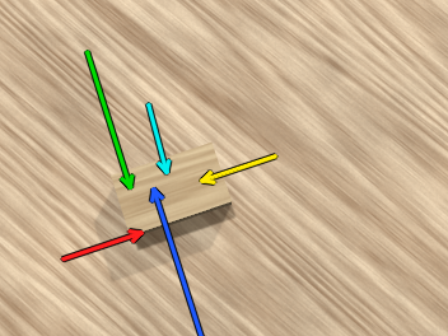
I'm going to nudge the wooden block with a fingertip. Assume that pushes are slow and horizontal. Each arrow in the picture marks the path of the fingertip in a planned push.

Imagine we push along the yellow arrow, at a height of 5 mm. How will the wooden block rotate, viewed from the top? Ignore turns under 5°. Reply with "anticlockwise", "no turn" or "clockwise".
no turn

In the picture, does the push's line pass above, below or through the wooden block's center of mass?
Through it

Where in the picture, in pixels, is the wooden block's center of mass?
(172, 190)

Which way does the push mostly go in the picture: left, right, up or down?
left

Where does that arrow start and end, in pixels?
From (275, 156) to (202, 180)
